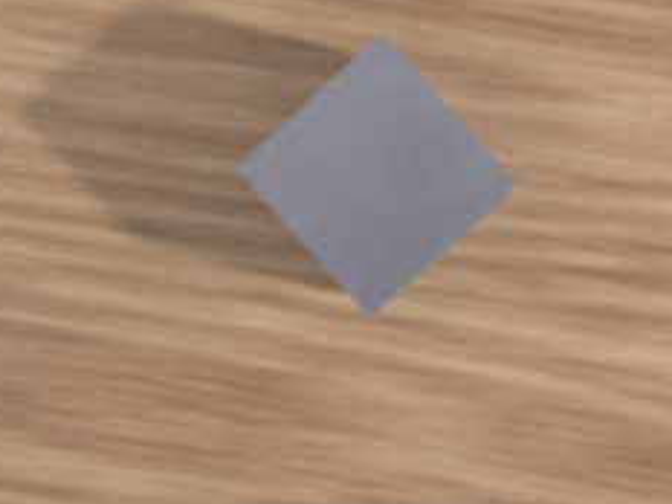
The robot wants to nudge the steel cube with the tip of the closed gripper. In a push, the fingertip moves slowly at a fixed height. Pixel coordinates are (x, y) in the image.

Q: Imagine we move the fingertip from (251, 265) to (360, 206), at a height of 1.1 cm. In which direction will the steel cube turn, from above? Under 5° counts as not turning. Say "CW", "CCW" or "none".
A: none
